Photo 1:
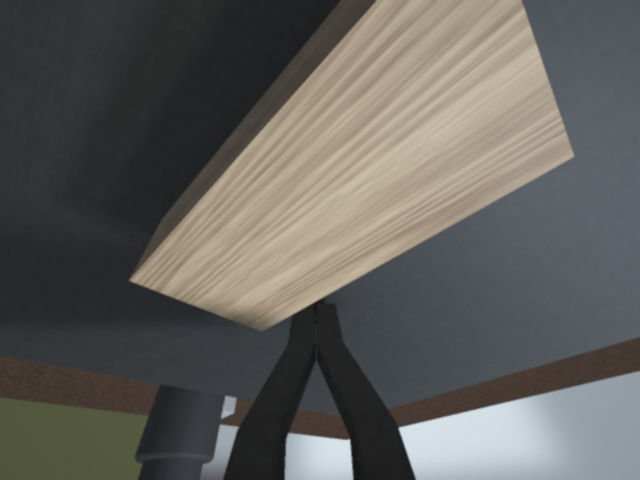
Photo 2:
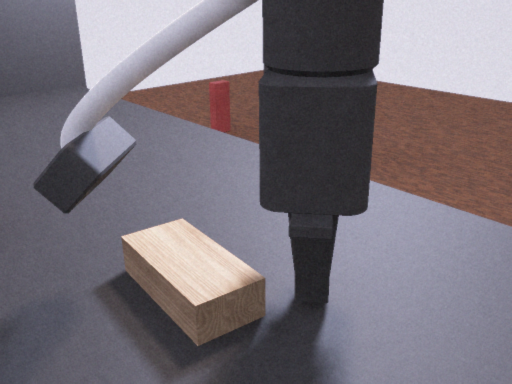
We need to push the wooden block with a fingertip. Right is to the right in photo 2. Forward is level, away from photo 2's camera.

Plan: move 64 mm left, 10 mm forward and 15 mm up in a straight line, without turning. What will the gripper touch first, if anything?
The wooden block
